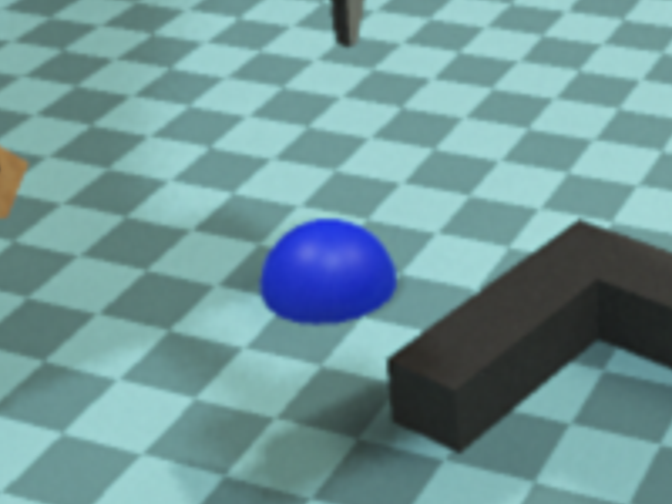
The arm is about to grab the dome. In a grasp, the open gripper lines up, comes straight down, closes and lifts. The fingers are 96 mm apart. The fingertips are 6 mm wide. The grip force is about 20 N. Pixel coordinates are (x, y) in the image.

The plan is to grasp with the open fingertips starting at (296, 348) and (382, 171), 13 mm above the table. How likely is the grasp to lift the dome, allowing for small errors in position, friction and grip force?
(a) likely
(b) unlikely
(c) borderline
b
